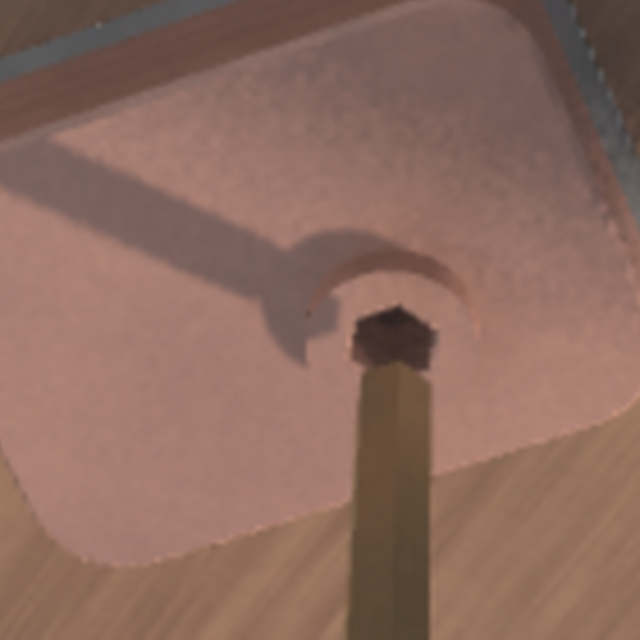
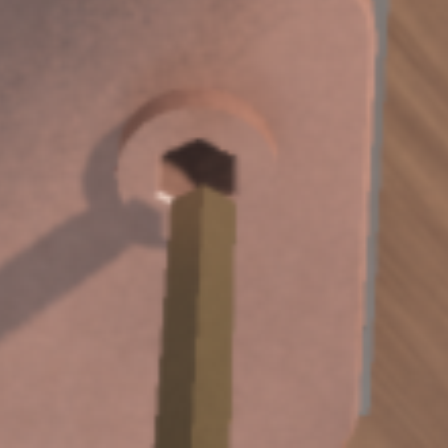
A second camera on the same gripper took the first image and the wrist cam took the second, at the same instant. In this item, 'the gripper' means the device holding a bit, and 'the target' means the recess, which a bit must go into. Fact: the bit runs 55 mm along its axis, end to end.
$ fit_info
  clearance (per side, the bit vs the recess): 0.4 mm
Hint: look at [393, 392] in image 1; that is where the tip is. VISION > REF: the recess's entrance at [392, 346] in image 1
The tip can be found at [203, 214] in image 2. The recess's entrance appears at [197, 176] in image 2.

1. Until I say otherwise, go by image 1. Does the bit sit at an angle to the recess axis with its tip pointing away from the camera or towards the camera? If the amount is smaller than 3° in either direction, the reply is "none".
none

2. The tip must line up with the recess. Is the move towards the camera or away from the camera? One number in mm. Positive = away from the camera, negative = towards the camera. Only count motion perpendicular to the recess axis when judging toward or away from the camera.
0
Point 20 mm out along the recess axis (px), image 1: [383, 580]
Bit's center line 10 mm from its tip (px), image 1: [390, 501]
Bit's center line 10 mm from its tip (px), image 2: [198, 318]
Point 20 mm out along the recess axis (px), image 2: [197, 394]
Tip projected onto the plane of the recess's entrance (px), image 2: [203, 176]
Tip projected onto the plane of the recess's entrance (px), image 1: [395, 351]
